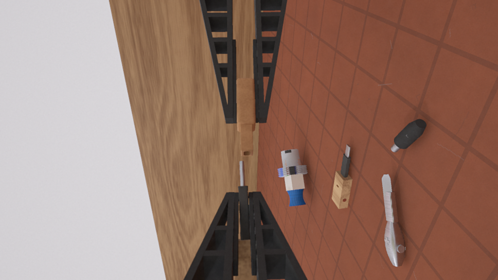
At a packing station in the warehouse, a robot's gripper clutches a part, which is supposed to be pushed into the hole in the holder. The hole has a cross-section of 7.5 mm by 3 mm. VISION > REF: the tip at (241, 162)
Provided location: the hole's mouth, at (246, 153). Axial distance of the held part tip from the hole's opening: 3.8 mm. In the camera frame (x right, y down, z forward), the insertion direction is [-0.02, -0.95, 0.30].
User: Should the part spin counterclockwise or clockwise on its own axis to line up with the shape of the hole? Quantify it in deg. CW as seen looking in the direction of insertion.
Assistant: Can't tell exactly from this view: somewhere between 25.0 degrees clockwise and 8.0 degrees counterclockwise. A closer look or another angle would help.

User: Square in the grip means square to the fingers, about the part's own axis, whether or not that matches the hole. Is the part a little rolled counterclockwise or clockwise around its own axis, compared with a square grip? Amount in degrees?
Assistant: Hard to tell from this view: probably between 24.0 degrees clockwise and 9.0 degrees counterclockwise. A closer look or another angle would help.

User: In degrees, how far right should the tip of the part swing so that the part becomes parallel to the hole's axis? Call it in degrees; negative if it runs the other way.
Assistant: +1.7

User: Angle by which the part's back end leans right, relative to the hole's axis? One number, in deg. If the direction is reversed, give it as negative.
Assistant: +1.7

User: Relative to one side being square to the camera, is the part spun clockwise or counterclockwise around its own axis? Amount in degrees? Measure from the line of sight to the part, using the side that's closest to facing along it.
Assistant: Hard to tell from this view: probably between 24.0 degrees clockwise and 9.0 degrees counterclockwise. I'd look again from closer, or from another side.

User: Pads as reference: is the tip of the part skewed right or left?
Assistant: Left

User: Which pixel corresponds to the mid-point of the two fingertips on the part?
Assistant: (243, 198)

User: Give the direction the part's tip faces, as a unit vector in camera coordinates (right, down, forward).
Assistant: [-0.05, -0.97, 0.25]

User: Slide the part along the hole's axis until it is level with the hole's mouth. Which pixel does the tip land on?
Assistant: (241, 154)

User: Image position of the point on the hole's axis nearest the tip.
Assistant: (247, 161)
